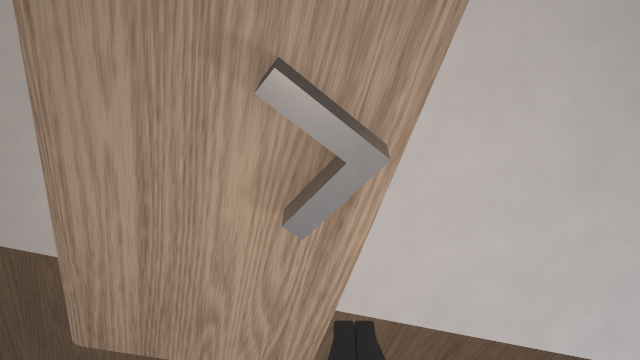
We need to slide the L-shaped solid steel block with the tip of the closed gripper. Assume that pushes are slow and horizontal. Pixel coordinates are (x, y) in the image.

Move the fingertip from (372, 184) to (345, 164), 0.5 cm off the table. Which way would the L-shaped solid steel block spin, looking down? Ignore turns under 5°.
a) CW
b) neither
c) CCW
b
